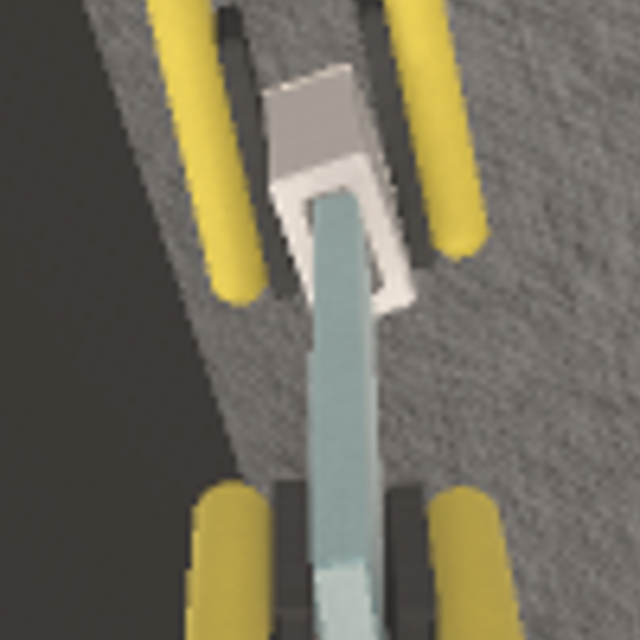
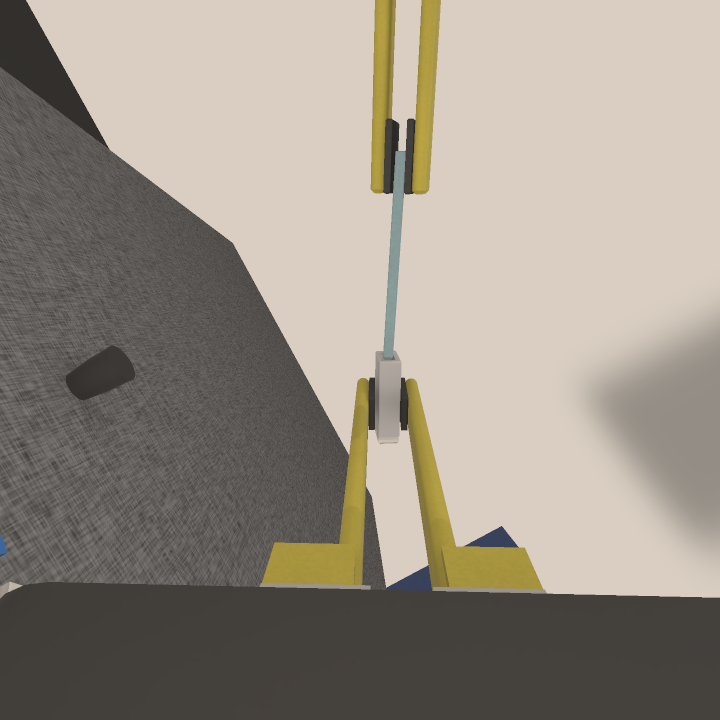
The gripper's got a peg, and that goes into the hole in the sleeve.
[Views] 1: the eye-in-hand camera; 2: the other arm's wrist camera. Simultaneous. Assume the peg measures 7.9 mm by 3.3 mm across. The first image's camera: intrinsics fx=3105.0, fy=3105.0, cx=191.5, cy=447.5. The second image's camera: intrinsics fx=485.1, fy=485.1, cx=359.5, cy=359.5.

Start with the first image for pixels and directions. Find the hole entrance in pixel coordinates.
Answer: (343, 245)

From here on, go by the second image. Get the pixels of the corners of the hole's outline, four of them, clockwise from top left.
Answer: (381, 352), (391, 352), (395, 359), (384, 360)

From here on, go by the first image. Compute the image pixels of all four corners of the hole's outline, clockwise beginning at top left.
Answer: (299, 200), (349, 183), (386, 289), (336, 306)

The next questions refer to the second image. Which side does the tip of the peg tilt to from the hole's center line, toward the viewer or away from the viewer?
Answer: Toward

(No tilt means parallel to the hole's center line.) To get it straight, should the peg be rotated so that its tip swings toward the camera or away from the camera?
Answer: Away from the camera

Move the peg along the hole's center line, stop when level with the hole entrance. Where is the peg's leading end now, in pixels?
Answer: (388, 356)

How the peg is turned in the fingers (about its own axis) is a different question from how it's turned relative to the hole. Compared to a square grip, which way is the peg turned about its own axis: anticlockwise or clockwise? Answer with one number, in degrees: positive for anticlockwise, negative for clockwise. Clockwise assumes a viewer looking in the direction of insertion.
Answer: +9

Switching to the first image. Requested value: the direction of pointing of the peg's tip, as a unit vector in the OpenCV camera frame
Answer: [0.04, -0.38, 0.92]

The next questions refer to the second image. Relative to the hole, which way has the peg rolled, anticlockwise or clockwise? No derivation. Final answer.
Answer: Clockwise

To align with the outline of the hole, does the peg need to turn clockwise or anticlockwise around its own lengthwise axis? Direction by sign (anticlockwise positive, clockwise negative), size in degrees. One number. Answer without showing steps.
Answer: +10

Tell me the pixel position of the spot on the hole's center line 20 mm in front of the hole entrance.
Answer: (389, 298)

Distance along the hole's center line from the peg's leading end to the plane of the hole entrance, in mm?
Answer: 0.3 mm

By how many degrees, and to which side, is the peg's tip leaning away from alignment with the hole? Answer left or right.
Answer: 2 degrees, left

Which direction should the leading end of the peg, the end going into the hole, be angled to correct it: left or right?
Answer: right

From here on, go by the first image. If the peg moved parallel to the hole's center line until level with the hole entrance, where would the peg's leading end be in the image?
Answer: (343, 244)

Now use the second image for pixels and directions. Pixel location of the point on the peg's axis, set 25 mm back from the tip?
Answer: (392, 281)

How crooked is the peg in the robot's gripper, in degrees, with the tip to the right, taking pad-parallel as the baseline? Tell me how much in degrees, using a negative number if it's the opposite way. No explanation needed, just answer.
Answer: -1

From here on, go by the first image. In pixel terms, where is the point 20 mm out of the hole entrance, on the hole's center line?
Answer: (354, 327)

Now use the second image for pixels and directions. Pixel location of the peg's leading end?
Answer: (388, 355)

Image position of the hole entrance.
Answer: (388, 356)

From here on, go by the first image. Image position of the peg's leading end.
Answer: (343, 246)

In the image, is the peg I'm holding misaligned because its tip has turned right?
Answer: Yes

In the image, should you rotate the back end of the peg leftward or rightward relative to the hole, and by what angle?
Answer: Rightward, 2°
